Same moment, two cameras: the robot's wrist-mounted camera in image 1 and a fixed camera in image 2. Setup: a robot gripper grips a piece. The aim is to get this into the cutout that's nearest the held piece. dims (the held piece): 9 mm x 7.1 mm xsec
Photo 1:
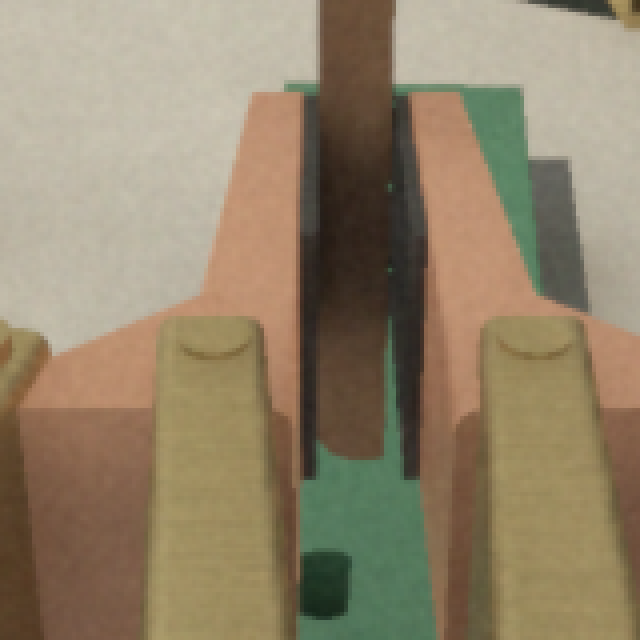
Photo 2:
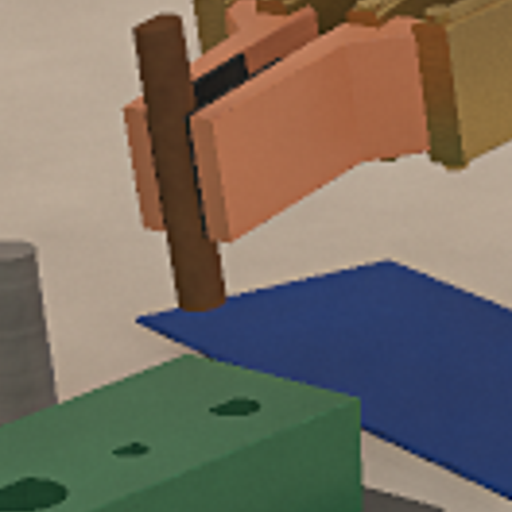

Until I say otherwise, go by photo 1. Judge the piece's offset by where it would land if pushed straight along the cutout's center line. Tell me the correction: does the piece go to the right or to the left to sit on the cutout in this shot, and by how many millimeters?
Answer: To the left, 4.4 millimeters
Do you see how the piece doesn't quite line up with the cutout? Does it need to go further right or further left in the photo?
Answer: It needs to go further left.
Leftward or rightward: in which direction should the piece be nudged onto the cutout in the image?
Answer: Leftward
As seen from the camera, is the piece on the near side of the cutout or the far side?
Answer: far
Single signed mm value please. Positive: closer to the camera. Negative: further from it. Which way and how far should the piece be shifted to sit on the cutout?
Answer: 2.7
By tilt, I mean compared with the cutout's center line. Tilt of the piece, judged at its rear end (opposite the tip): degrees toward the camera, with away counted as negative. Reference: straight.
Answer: -9°
